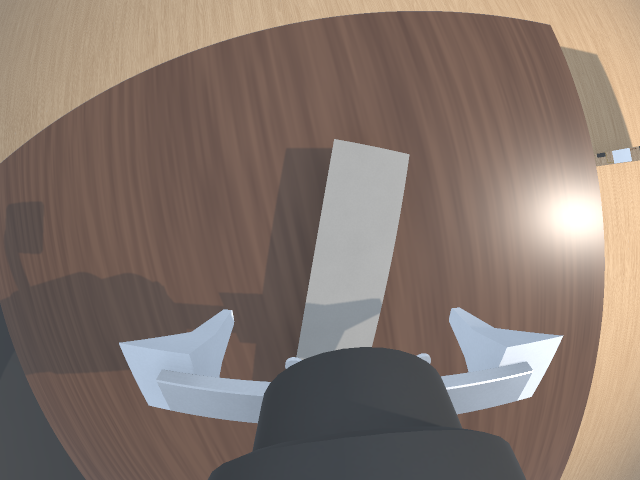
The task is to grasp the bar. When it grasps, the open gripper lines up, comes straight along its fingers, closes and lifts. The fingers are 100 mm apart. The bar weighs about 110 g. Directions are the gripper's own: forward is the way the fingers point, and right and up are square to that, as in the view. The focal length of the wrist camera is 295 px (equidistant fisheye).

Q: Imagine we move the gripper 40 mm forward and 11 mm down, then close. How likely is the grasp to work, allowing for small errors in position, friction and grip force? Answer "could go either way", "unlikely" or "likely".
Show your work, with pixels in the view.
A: Open fingertips: (253, 292) and (422, 292)
Their height above the table: 5 mm
Way in: clear.
The fingers overlap it by 18 mm from their tips.
Width at the pads: 42 mm
Once gripped, the pads press on it about 10° from head-on.
Weight: about 110 g
Center of mass: (346, 282)
The pads can hold that.
Answer: likely

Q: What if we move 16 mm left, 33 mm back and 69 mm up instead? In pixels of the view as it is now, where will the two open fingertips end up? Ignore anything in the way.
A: (130, 174) and (482, 172)

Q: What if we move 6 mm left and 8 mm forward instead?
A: (226, 306) and (433, 305)

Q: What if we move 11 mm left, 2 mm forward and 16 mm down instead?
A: (218, 338) and (421, 339)

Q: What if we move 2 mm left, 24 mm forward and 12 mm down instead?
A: (243, 309) and (426, 308)

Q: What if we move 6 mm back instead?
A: (230, 323) and (454, 320)

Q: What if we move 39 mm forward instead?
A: (251, 276) and (425, 276)
